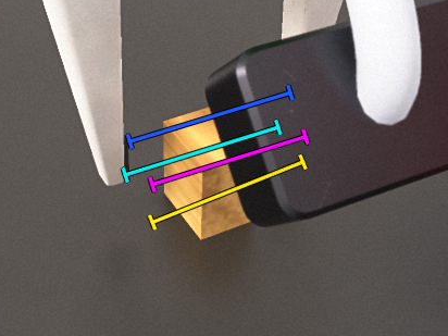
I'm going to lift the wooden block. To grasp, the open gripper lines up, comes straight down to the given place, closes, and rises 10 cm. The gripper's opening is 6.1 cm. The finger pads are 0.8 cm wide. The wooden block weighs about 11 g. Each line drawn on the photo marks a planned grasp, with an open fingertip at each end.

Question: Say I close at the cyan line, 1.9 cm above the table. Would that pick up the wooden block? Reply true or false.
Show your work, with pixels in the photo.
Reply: Open fingertips: (125, 175) and (278, 127)
Way in: clear.
The fingers overlap it by 1.4 cm from their tips.
Width at the pads: 1.9 cm
Once gripped, the pads press on it head-on.
Weight: about 11 g
Center of mass: (208, 171), 0.8 cm horizontally from the middle of where it's gripped
The pads can hold that.
Answer: true
